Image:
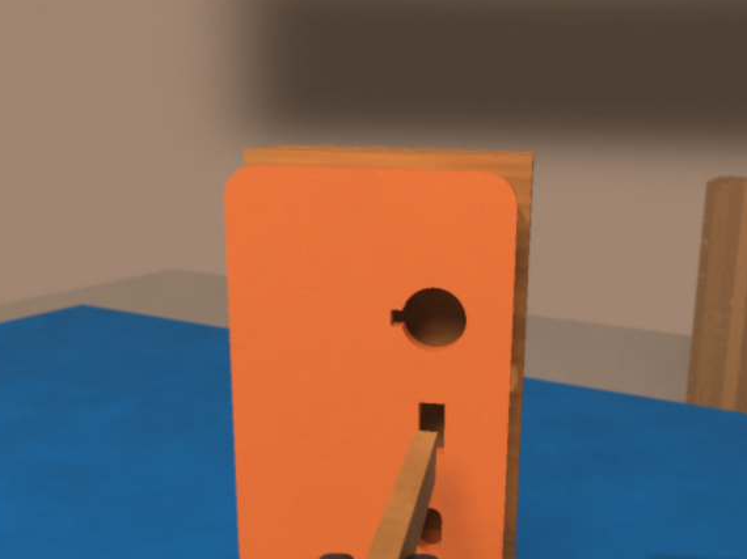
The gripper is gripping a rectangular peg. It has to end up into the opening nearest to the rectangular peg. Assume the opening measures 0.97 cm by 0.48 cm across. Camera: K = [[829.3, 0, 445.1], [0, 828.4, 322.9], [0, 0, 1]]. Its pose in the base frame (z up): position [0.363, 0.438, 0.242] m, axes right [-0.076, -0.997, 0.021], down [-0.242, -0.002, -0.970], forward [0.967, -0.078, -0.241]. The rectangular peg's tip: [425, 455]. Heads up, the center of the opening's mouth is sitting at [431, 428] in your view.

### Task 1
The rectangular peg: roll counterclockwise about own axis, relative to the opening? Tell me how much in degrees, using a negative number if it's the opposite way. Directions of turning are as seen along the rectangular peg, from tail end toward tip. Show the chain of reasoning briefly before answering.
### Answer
Across its tip, its midline runs from [414, 454] to [436, 456]
Matched to the opening, that would run from [414, 455] to [436, 456]
So it's rolled about 1° clockwise
Final answer: -1
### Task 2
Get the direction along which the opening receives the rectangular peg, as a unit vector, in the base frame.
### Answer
[0.98, -0.19, 0.00]
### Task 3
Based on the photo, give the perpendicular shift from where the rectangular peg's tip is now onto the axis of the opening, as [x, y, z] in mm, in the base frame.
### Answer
[0.3, 1.5, -3.0]
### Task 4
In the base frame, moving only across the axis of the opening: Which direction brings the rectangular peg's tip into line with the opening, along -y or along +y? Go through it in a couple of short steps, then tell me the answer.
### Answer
Move right ≈ -0.5 mm, along [-0.18, -0.94, -0.29]
Move to the far side ≈ 3.4 mm, along [0.05, 0.29, -0.96]
y: -0.5 × -0.94 + 3.4 × 0.29 = 1.5 mm
Final answer: +y
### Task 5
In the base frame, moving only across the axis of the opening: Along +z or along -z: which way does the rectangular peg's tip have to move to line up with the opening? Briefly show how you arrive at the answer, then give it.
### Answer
Move right ≈ -0.5 mm, along [-0.18, -0.94, -0.29]
Move to the far side ≈ 3.4 mm, along [0.05, 0.29, -0.96]
z: -0.5 × -0.29 + 3.4 × -0.96 = -3.1 mm
Final answer: -z
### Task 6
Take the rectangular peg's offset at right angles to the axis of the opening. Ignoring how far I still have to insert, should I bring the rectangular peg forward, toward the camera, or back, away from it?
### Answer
I should bring it back.
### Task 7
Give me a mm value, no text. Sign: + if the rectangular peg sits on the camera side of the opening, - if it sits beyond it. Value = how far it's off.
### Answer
3.4
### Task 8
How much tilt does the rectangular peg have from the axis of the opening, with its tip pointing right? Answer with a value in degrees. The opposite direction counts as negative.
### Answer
0
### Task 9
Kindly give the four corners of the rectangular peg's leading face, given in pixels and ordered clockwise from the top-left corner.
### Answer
[415, 429], [437, 431], [435, 481], [413, 479]
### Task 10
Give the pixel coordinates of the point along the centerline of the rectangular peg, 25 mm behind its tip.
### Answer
[400, 534]
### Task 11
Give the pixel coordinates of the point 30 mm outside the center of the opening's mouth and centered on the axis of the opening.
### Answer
[405, 501]
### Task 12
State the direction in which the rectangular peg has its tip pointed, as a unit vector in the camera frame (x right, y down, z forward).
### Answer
[0.11, -0.25, 0.96]
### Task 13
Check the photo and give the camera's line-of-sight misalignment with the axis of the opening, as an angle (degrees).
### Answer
22°
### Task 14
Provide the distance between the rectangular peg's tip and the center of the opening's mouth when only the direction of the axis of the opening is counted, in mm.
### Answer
19.7 mm
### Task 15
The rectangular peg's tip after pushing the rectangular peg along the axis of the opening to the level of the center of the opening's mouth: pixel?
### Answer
[440, 413]
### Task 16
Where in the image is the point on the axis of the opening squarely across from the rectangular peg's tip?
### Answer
[415, 472]
